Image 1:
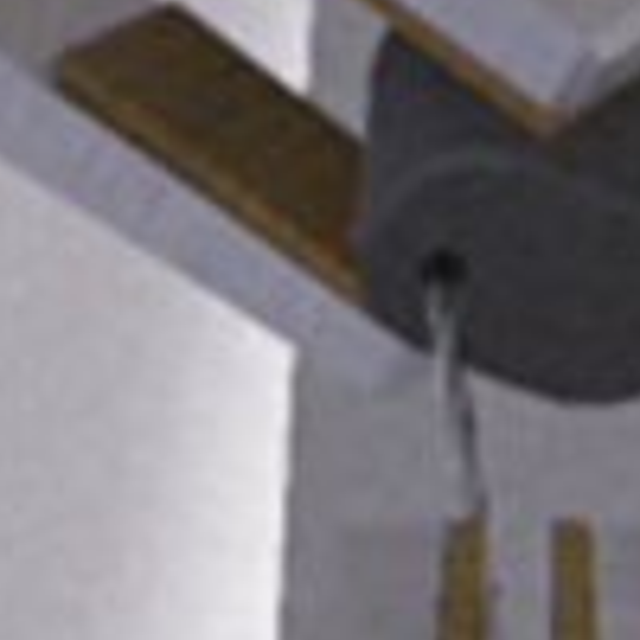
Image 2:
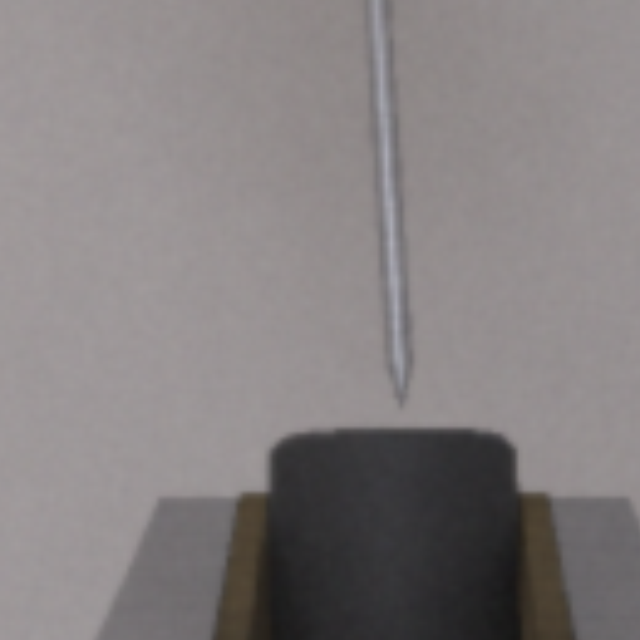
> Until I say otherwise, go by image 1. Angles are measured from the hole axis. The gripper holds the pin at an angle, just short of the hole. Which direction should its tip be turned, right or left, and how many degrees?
Right, 6 degrees
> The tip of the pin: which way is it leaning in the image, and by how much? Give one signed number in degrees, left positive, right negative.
6°
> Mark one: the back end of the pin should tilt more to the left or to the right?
left
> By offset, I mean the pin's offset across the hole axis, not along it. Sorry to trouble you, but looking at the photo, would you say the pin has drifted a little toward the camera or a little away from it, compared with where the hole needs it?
toward
